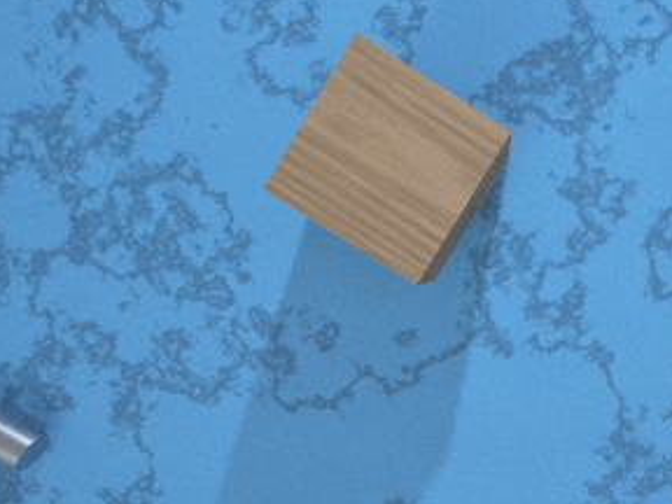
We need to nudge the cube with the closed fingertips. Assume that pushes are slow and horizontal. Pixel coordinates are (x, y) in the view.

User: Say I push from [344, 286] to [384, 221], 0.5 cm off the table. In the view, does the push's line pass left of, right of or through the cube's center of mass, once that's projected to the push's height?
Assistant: Through it

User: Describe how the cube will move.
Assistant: It slides along with almost no turn.
